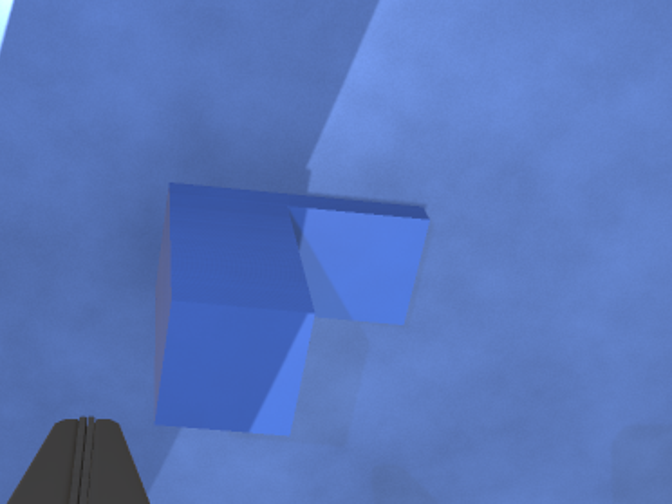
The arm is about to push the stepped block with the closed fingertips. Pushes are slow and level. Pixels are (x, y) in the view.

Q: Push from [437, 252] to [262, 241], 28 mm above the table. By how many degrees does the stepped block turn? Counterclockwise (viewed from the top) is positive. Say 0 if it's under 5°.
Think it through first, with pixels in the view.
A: In the view, it goes mostly left.
The center of mass is at [242, 293].
The push's line passes above the center of mass.
Pushing left, above the center of mass, turns it counterclockwise.
Answer: 30
